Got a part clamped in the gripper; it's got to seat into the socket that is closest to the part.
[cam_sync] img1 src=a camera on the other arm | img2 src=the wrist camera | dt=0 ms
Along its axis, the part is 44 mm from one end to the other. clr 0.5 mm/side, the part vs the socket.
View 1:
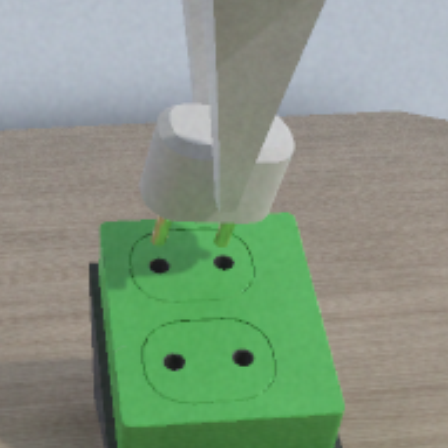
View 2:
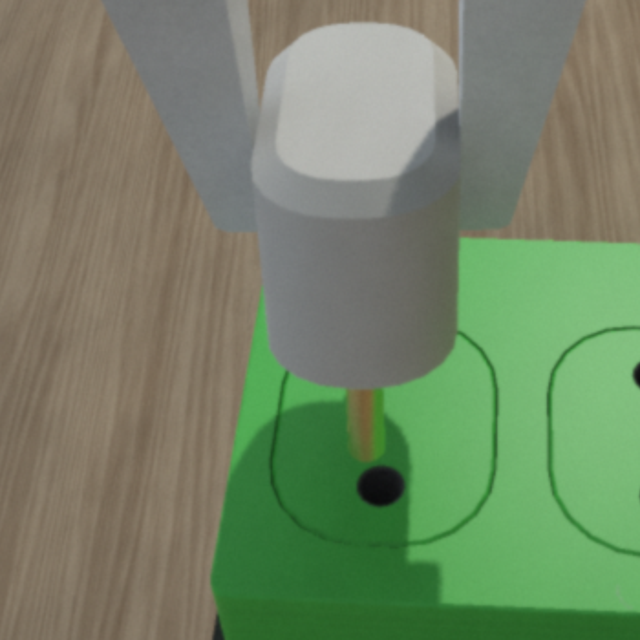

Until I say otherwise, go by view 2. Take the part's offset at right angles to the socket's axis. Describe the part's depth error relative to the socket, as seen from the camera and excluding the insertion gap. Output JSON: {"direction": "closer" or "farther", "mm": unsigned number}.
{"direction": "closer", "mm": 0.7}
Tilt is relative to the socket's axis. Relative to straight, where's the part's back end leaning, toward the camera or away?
It's leaning away from the camera.
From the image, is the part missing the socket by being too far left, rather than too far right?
Yes
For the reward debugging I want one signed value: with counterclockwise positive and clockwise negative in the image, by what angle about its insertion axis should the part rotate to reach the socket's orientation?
-3°
